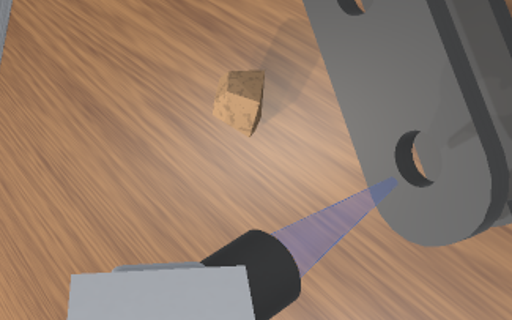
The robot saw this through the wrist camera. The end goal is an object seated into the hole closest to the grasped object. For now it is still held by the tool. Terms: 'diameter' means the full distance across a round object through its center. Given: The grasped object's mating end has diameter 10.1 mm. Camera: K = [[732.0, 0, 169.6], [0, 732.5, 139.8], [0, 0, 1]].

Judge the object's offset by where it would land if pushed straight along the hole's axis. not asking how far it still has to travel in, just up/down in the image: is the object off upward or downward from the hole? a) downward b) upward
a
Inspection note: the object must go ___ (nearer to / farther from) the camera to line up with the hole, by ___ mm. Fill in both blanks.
Nearer to, 2 mm
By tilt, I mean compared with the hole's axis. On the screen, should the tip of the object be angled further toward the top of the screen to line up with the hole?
No
